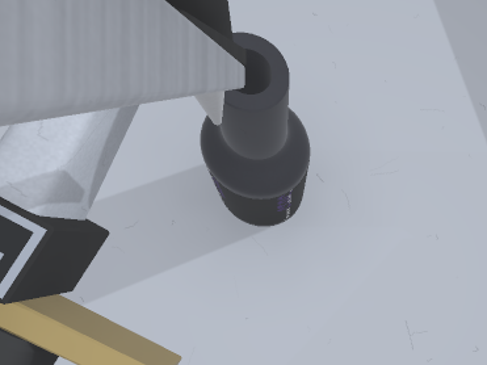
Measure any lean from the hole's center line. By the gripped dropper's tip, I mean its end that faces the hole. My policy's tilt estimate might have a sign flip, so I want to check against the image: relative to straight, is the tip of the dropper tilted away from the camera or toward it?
The tip is tilted away from the camera.
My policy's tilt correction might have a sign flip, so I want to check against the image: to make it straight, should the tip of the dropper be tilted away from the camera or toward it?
The tip should be tilted toward the camera.
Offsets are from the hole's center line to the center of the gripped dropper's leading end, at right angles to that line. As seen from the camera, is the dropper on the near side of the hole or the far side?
near
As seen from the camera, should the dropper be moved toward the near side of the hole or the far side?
far
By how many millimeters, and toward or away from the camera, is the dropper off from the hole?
9.6 mm toward the camera.
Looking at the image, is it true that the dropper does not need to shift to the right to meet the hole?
No
